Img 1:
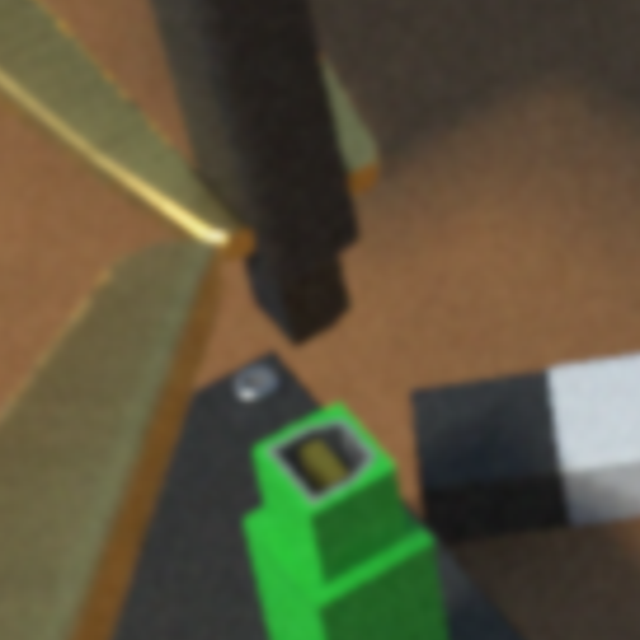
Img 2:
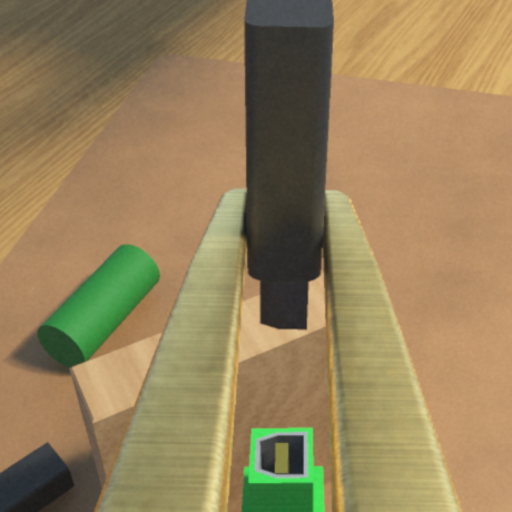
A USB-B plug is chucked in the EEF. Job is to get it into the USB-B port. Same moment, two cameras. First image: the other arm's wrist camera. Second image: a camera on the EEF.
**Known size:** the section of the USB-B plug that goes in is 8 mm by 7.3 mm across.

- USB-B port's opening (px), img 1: x=324, y=457
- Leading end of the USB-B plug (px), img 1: x=306, y=310
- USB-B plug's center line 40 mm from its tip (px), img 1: x=233, y=18
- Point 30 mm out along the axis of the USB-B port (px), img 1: x=289, y=272
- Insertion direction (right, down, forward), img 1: [-0.04, 0.67, 0.74]
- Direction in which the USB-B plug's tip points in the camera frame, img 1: [0.00, 0.67, 0.74]
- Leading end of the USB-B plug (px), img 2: x=283, y=312
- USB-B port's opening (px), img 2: x=281, y=454
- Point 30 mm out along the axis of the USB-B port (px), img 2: x=277, y=325
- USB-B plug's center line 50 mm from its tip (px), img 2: x=289, y=16
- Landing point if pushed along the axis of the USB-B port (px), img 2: x=286, y=434
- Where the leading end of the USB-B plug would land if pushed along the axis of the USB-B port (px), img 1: x=339, y=485
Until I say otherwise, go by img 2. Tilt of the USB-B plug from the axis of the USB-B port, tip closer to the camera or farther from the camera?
Farther
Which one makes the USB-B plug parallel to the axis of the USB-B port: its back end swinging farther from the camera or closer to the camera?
Farther
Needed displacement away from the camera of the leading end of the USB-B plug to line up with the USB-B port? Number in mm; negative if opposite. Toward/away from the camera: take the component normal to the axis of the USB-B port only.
-4.3
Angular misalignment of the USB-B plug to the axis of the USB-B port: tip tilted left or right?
Left
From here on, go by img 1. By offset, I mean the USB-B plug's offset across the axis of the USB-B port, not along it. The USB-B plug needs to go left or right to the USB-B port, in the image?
Left
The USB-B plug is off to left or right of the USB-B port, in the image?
Right
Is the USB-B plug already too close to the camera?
Yes
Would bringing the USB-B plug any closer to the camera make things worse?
Yes
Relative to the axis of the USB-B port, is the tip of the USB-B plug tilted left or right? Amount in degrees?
Right, 2°
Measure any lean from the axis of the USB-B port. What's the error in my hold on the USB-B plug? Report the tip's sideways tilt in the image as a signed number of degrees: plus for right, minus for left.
2°
